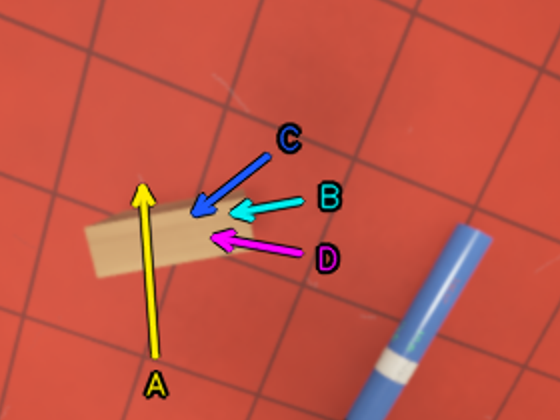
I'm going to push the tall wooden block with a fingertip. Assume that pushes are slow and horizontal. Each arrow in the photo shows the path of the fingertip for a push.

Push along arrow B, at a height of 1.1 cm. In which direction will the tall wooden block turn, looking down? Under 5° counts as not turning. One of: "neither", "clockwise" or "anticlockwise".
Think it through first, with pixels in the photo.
The push goes from [300, 201] to [234, 213].
In the photo, it goes mostly left.
The center of mass is at [179, 227]. Projected to the push's height, it's at [184, 221].
The push's line passes through the center of mass.
Pushing left, through the center of mass, slides it with almost no turn.
Answer: neither
